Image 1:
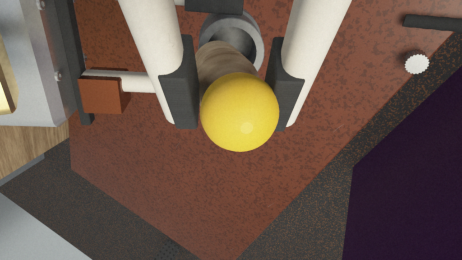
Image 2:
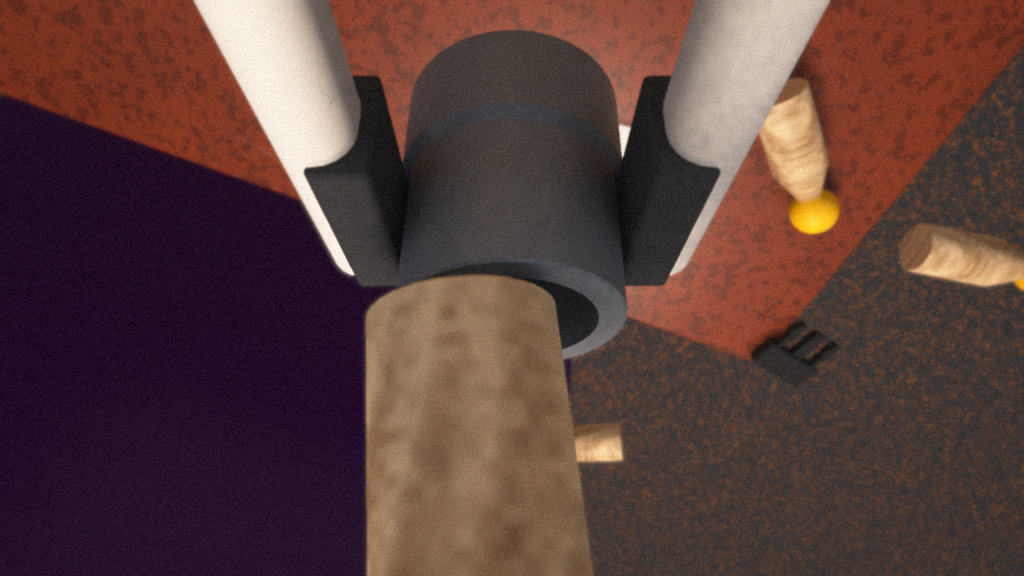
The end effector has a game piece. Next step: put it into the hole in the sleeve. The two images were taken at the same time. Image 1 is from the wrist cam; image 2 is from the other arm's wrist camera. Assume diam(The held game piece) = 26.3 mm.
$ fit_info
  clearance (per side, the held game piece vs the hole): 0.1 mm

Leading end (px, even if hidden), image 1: (217, 66)
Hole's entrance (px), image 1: (231, 53)
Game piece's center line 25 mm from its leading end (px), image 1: (222, 77)
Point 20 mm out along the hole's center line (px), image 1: (232, 65)
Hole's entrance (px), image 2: (510, 321)
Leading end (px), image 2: (461, 313)
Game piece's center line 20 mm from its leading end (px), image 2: (472, 459)
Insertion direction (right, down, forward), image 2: [0.01, -0.87, 0.49]
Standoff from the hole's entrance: 2.1 mm
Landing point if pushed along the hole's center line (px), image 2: (462, 300)
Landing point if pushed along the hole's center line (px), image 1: (217, 65)
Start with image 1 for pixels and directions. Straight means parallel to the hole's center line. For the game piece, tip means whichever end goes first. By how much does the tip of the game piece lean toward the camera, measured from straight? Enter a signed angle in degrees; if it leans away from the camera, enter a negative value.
-5.9°
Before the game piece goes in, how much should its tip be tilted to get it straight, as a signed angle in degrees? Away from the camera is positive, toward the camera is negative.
-5.9°
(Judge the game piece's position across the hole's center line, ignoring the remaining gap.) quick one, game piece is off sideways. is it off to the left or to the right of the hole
to the left
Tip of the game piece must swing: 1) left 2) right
2
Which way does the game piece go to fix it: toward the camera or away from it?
Toward the camera, 6.2 mm.
